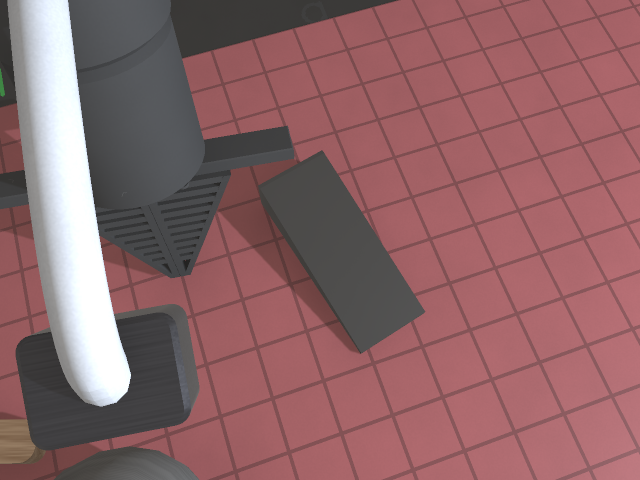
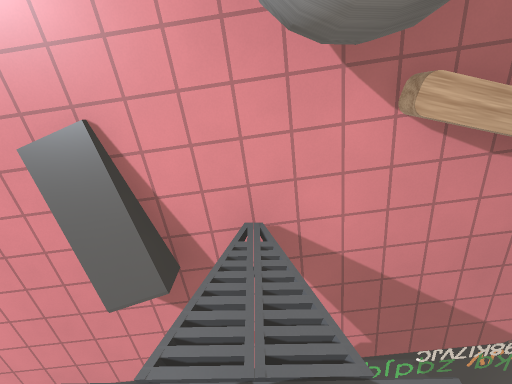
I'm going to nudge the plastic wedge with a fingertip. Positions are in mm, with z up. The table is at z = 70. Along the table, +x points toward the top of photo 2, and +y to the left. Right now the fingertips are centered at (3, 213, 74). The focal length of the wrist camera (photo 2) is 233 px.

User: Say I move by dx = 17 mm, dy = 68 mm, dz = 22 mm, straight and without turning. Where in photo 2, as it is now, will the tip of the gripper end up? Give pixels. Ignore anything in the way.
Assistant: (96, 219)

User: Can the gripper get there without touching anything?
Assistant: Yes.
